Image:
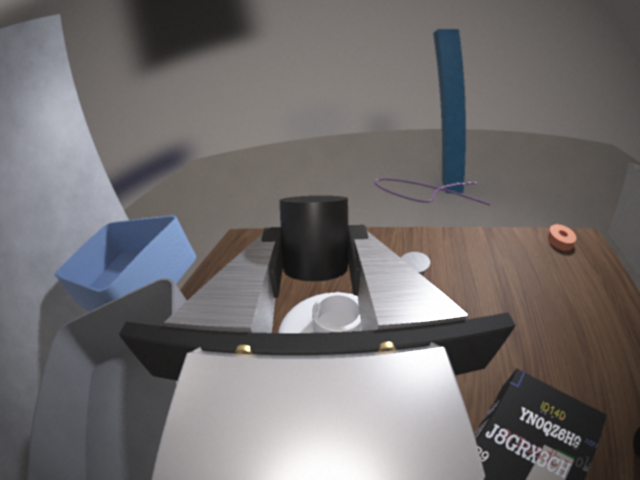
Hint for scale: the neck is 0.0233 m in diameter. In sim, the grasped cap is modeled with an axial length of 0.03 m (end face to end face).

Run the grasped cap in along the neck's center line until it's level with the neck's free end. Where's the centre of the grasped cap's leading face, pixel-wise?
[316, 296]
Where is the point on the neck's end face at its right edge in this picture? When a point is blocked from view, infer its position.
[363, 309]
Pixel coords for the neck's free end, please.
[338, 310]
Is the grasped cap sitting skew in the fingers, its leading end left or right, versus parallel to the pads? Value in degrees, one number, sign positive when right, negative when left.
0
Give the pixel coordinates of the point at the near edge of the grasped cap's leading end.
[314, 282]
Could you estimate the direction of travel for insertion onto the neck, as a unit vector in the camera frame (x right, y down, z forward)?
[0.02, 0.84, 0.55]
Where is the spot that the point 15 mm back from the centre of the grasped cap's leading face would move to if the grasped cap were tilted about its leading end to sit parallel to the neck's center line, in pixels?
[314, 239]
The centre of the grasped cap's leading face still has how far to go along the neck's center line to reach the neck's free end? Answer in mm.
16.6 mm
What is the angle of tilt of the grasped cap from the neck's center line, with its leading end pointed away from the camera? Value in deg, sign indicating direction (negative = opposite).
-19
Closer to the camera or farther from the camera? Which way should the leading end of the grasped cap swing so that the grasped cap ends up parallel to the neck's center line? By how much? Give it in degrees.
19 degrees farther
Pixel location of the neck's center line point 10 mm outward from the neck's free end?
[338, 294]
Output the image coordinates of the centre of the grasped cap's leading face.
[315, 269]
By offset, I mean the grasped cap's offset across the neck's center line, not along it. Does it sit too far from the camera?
Yes.
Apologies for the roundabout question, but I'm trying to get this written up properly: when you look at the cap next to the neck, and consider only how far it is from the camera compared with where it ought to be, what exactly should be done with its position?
Move it closer to the camera
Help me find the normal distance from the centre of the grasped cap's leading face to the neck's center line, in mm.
12.9
